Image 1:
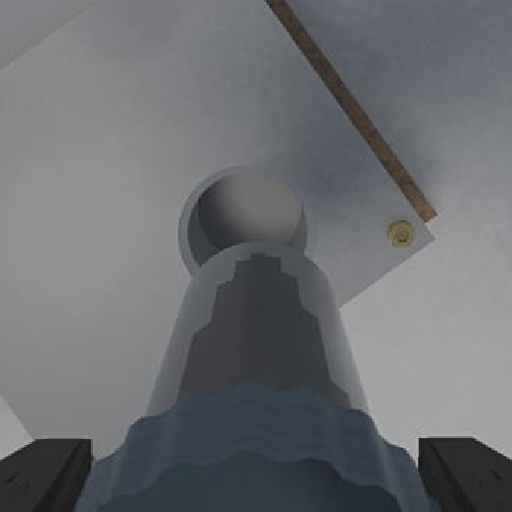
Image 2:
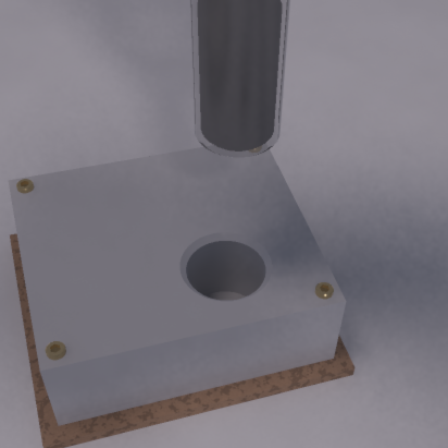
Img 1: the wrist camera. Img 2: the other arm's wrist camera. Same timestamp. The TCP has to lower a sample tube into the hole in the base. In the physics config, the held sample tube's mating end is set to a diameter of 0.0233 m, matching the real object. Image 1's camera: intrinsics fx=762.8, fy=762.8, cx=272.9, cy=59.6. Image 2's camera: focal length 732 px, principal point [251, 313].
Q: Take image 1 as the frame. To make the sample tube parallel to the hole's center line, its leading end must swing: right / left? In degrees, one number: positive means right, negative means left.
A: -0.4

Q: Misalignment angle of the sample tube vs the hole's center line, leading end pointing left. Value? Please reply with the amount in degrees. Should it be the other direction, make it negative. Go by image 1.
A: -0.4

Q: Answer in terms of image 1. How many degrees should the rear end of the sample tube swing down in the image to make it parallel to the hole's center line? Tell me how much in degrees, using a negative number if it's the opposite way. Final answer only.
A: 0.0

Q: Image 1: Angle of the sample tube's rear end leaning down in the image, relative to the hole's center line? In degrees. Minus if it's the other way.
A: 0.0
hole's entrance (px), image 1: [247, 234]
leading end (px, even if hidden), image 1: [259, 318]
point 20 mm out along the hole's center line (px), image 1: [246, 258]
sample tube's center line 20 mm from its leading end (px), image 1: [258, 375]
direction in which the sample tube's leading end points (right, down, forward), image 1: [-0.01, -0.01, 1.00]
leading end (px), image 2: [237, 132]
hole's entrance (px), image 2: [226, 265]
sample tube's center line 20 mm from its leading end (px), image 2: [238, 67]
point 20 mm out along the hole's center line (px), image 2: [226, 221]
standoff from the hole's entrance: 54.3 mm
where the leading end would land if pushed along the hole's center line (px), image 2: [233, 266]
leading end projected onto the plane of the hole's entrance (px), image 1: [259, 232]

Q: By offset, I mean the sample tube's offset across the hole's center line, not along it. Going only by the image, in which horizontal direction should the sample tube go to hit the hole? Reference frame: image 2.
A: Leftward

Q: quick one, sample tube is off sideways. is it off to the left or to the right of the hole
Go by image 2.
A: to the right
